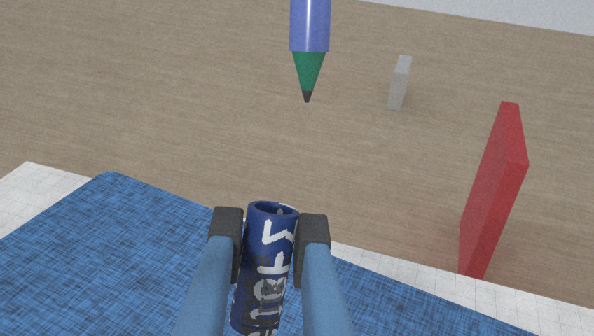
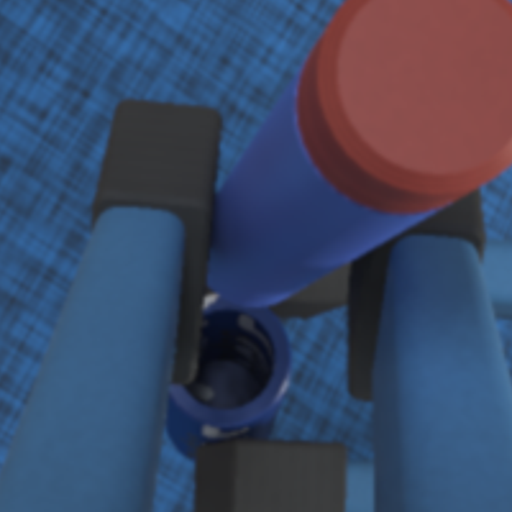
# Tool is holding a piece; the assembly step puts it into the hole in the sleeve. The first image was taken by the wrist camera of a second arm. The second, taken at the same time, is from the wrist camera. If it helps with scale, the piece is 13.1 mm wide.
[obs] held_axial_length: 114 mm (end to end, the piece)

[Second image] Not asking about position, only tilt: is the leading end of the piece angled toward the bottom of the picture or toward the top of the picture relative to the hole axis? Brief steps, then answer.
Leading end at (239, 259)
50 mm back along its center line: (292, 209)
If it were straight, that would be at (255, 130)
The difference has a component of 75.9 px toward the bottom of the picture
At about 10.63 px/mm, that's 75.9 / 10.63 = 7.1 mm
Its tail end leans asin(7.1 / 50) = 8° that way, so its leading end points toward the top of the picture
So: up

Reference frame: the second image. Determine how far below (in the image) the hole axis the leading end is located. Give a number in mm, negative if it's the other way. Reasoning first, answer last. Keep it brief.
Leading end at (239, 259), hole at (225, 358)
Gap along the axis ≈ 37.7 mm
Pushed straight in, it lands at (231, 324)
Its miss has a component of 34.4 px toward the top of the picture
Scale that way ≈ 7.35 px/mm
Offset = 34.4 / 7.35 = 4.7 mm
So: -4.7

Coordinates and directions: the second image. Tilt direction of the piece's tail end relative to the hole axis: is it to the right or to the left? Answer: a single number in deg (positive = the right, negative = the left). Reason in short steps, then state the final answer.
Leading end at (239, 259)
50 mm back along its center line: (292, 209)
If it were straight, that would be at (255, 130)
The difference has a component of 39.4 px to the right
At about 11.01 px/mm, that's 39.4 / 11.01 = 3.6 mm
Its tail end leans asin(3.6 / 50) = 4° that way, so its leading end points to the left
So: +4

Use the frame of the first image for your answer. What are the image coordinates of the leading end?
(306, 102)

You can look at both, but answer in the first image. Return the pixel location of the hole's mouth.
(273, 208)

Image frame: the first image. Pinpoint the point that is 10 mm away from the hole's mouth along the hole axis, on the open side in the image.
(278, 180)

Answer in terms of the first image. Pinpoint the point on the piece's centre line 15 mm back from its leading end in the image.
(308, 56)

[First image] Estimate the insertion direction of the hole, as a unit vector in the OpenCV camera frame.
[-0.17, 0.97, 0.18]

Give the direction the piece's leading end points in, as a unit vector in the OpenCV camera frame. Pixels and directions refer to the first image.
[-0.04, 0.96, 0.26]

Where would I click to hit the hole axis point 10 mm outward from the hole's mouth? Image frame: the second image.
(227, 344)

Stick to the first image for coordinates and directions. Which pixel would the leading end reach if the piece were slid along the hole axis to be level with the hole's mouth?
(287, 210)
